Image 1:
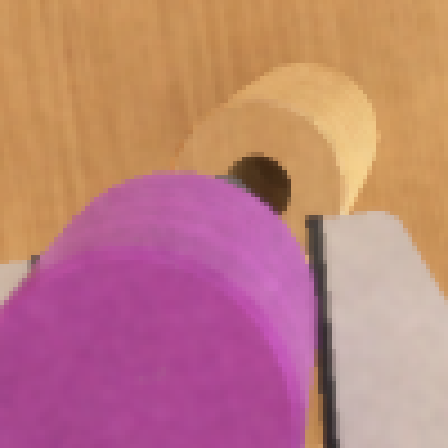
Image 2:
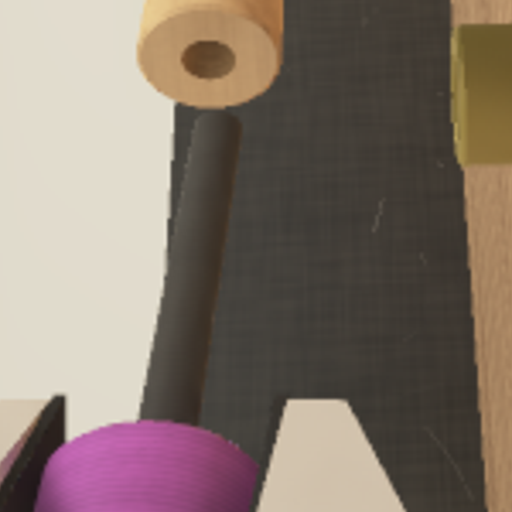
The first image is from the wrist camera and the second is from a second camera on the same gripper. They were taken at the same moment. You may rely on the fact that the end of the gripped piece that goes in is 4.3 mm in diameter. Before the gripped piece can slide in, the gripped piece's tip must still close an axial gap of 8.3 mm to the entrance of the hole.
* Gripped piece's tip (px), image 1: (222, 205)
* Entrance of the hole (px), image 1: (257, 189)
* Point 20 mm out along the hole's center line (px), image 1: (222, 228)
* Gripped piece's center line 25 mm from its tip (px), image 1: (191, 280)
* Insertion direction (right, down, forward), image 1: [0.15, 0.08, 0.99]
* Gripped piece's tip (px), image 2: (218, 127)
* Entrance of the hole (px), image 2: (208, 60)
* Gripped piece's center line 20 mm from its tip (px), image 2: (185, 320)
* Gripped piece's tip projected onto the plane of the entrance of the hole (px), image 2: (224, 60)
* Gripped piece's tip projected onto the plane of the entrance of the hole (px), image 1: (237, 190)

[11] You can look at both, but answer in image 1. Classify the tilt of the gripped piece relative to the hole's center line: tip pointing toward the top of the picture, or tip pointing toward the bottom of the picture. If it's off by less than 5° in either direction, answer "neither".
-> neither

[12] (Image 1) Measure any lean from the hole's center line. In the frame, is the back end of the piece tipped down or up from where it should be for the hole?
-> down

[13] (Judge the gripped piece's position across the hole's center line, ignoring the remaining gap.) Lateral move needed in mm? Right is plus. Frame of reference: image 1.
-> 2 mm

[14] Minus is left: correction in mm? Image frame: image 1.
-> 2 mm

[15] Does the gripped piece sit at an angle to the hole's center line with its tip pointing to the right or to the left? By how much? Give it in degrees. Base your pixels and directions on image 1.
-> 3° left

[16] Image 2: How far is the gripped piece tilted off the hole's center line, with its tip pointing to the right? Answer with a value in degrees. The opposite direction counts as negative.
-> +3

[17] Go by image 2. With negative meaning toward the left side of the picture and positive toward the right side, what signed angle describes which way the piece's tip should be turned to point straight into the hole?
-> -3°

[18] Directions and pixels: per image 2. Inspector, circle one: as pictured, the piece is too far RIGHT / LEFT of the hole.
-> Right

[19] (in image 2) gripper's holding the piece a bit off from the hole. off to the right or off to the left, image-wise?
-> to the right
